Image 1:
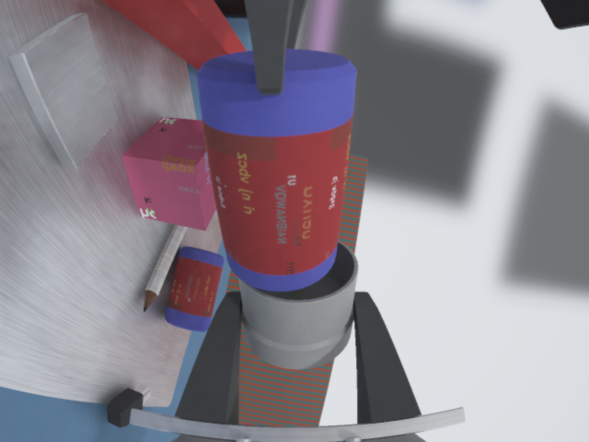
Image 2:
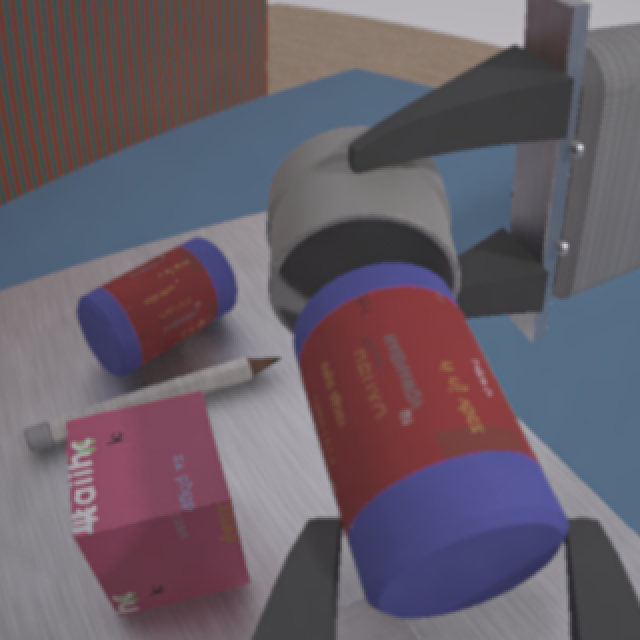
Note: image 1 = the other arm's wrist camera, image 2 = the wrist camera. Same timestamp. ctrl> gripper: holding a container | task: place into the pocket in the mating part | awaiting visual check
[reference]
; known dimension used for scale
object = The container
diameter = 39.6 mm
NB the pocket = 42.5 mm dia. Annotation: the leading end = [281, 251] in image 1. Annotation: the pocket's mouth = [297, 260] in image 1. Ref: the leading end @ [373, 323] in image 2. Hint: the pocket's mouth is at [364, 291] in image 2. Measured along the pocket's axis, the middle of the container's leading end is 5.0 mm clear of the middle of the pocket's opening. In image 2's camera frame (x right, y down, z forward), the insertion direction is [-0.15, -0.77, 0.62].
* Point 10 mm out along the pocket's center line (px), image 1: [298, 238]
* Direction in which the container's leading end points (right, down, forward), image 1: [-0.01, 0.77, 0.64]
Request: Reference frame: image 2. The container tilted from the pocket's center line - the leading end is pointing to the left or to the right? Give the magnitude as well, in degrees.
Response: 10.7° left
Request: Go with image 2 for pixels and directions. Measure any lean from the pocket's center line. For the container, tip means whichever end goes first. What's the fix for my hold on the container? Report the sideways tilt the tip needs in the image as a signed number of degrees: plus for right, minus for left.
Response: 10.7°
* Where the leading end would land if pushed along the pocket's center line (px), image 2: [371, 308]
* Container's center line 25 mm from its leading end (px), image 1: [279, 194]
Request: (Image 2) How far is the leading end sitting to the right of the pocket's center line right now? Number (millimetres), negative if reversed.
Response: +1.1
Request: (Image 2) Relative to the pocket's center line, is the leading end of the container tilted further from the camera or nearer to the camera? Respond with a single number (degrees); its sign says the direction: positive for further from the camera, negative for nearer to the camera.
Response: +0.4
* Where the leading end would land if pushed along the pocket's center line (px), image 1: [281, 262]
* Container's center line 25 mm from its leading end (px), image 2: [404, 403]
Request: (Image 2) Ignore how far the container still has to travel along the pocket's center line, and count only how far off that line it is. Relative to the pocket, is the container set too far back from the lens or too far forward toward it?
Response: Too far back from the lens, 6.1 mm.
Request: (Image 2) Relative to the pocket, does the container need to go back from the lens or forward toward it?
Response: Forward toward the lens, 6.1 mm.
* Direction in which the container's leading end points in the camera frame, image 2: [-0.33, -0.73, 0.60]
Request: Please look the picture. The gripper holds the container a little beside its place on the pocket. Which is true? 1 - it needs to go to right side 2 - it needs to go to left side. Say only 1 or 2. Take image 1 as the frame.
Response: 1
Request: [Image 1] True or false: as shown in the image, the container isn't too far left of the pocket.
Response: False
